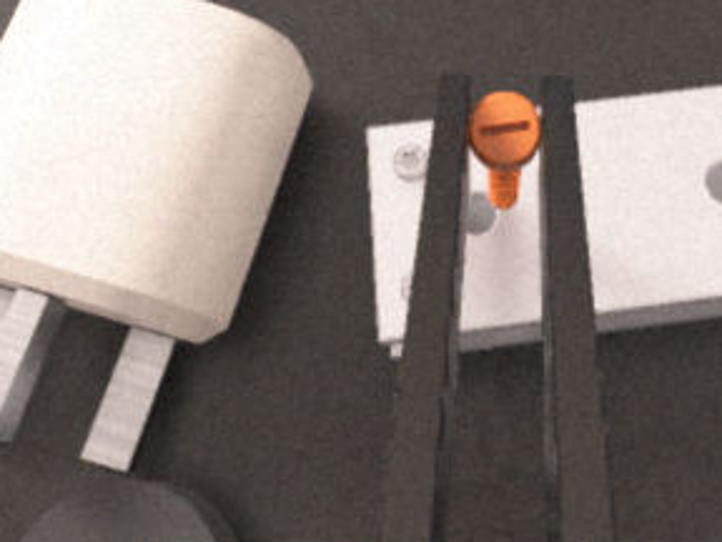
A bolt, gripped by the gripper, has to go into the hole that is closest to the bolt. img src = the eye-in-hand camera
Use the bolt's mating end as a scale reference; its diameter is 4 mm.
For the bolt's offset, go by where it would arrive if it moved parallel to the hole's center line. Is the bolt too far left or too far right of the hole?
right
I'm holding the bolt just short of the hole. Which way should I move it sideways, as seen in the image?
Left.
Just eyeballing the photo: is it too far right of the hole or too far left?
It's too far right.
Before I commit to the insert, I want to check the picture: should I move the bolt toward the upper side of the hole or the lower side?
Move it toward the lower side in the picture.
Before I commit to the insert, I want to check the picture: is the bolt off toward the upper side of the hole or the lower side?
It's off toward the upper side in the picture.
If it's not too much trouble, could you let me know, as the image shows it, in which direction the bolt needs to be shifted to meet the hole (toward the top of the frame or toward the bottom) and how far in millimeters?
Toward the bottom of the frame, 1.0 mm
